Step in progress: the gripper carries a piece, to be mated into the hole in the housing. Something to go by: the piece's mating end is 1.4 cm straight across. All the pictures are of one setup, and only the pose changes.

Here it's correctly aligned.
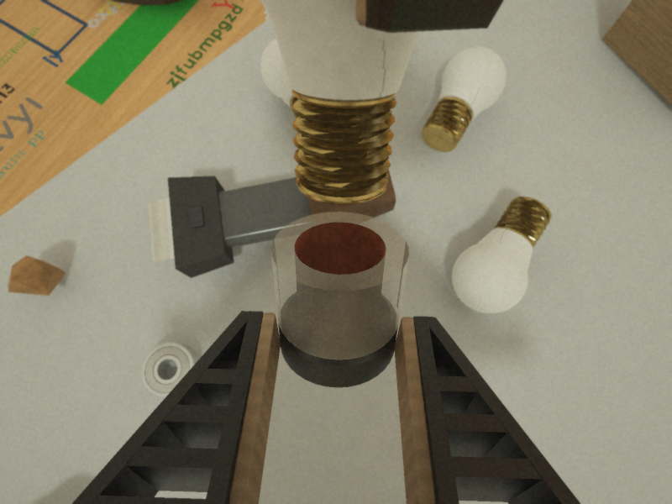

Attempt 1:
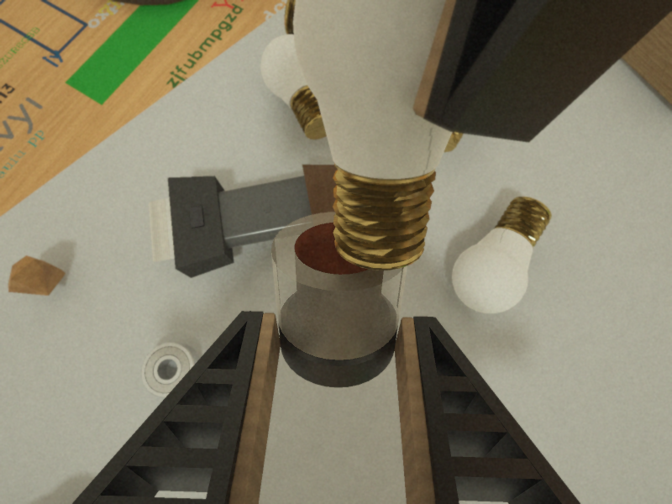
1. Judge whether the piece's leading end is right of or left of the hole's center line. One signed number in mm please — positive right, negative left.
6

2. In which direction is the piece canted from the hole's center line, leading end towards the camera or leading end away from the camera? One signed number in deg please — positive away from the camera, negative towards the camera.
-2

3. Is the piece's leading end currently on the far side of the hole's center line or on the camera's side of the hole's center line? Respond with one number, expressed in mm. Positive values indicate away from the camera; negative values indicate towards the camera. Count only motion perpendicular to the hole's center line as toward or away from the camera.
-4
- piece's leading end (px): [378, 245]
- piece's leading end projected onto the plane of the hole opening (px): [377, 261]
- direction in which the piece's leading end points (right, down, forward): [0.00, 0.83, 0.56]

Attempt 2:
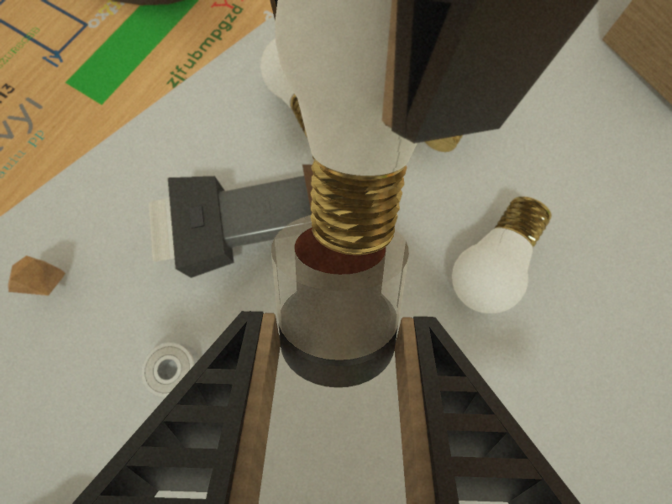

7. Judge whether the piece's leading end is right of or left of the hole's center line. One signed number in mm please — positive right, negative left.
2

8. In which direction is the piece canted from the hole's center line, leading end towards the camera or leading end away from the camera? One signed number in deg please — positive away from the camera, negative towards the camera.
4

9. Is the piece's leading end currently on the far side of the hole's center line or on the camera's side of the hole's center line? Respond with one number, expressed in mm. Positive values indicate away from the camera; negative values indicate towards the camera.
1
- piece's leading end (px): [352, 230]
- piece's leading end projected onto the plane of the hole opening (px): [352, 242]
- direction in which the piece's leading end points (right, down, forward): [-0.06, 0.76, 0.64]

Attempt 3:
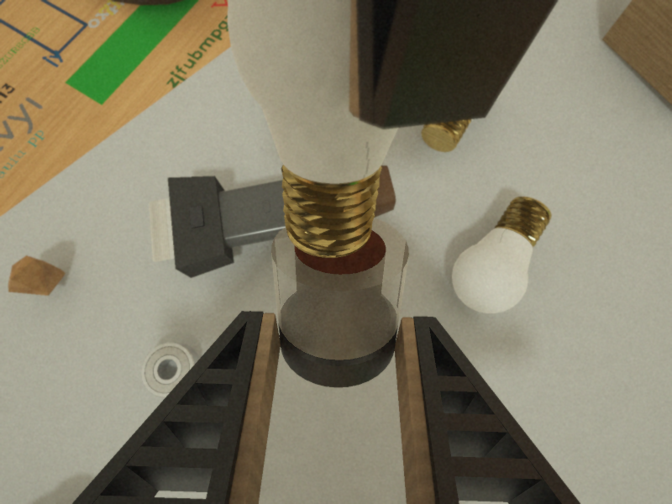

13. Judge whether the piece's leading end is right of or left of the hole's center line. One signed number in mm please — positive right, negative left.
-2

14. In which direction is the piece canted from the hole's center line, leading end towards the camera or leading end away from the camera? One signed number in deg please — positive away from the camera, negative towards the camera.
11

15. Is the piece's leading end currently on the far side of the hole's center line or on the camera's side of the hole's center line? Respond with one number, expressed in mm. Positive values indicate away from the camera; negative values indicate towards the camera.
0
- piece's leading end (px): [328, 228]
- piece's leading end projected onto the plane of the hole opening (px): [328, 246]
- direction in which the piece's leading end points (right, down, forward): [-0.05, 0.69, 0.72]

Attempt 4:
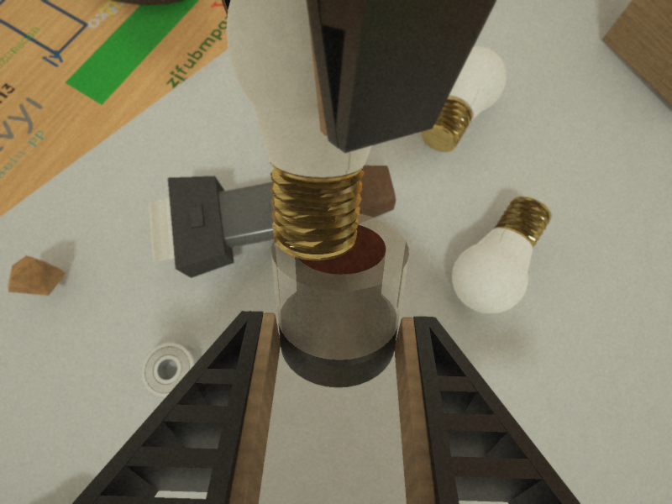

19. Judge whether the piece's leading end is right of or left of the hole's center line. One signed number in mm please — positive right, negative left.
-4

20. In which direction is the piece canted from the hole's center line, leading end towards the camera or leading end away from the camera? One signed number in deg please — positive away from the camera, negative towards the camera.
-1

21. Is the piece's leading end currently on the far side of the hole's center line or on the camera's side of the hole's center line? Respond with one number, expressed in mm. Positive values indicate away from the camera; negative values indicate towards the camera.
1
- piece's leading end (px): [315, 238]
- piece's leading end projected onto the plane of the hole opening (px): [315, 243]
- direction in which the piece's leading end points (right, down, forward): [-0.06, 0.82, 0.57]

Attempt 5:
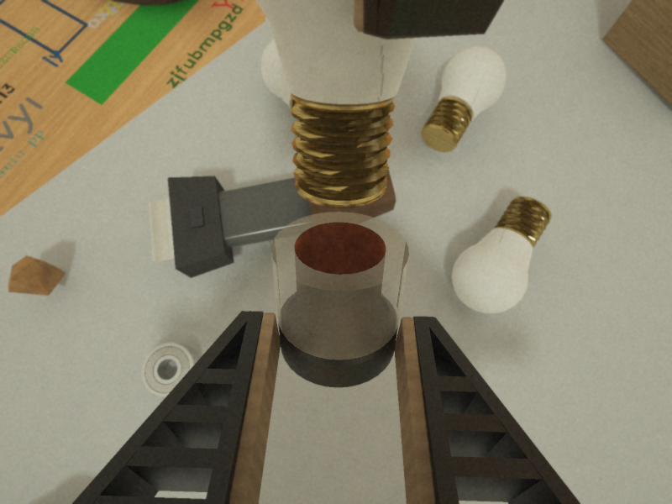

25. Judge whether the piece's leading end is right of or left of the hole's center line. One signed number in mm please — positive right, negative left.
0

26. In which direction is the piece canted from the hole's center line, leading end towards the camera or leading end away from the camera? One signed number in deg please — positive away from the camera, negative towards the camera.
0

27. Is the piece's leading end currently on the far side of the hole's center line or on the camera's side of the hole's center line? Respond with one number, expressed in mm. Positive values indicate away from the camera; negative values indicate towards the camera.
0
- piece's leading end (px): [340, 187]
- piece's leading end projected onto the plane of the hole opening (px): [339, 246]
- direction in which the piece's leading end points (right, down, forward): [-0.02, 0.81, 0.58]

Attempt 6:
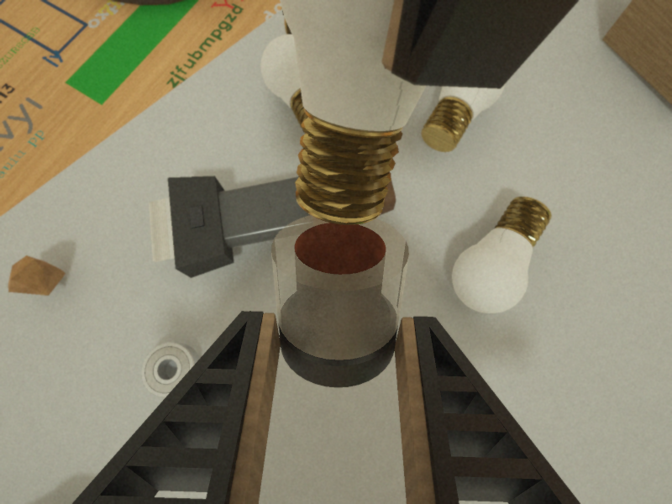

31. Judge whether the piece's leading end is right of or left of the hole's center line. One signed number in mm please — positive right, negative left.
0

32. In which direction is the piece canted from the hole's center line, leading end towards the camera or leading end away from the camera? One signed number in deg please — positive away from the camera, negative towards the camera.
1

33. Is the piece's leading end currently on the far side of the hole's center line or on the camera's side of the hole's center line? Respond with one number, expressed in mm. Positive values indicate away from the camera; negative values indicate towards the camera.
0
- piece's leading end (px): [338, 202]
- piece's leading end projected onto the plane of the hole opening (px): [337, 245]
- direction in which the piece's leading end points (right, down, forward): [-0.16, 0.79, 0.59]

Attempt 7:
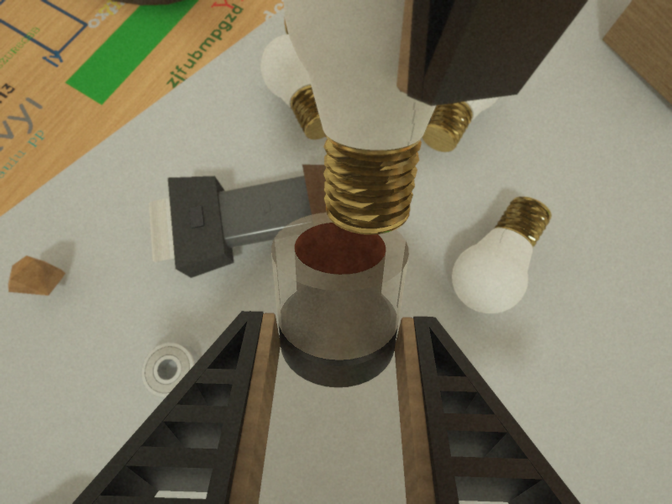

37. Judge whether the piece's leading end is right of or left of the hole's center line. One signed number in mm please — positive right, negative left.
4

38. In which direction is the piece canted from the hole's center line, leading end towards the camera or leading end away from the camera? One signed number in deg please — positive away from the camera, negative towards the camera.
5

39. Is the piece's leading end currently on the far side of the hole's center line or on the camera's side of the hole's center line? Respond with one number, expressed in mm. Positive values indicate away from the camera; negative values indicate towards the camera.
2
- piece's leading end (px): [367, 210]
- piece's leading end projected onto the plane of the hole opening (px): [365, 239]
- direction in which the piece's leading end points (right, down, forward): [-0.01, 0.76, 0.65]
